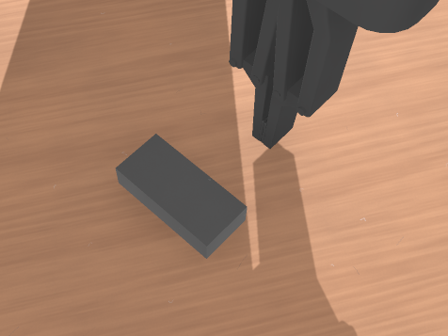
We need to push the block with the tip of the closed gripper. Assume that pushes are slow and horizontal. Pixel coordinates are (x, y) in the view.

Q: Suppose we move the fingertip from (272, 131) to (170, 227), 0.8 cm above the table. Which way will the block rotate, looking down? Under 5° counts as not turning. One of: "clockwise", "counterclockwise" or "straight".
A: clockwise
